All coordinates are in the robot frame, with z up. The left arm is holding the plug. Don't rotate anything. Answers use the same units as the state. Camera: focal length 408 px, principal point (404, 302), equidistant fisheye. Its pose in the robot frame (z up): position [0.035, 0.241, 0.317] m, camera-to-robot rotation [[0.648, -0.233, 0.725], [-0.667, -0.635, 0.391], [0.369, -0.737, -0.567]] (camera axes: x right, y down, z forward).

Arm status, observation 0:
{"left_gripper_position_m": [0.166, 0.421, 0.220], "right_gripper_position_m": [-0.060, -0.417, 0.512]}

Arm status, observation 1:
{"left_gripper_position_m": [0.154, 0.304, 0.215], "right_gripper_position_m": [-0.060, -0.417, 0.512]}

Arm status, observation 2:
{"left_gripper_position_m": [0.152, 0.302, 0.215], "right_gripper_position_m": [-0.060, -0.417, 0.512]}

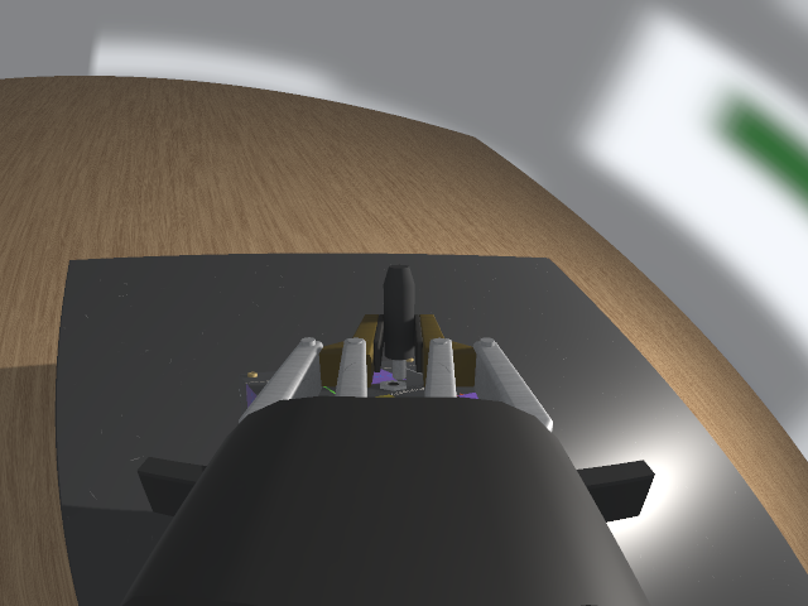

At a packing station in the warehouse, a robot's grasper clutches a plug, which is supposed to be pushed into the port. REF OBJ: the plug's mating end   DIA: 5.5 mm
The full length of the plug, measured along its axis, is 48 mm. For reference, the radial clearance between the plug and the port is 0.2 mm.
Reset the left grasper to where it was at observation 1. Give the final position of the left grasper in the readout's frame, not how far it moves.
[0.154, 0.304, 0.215]
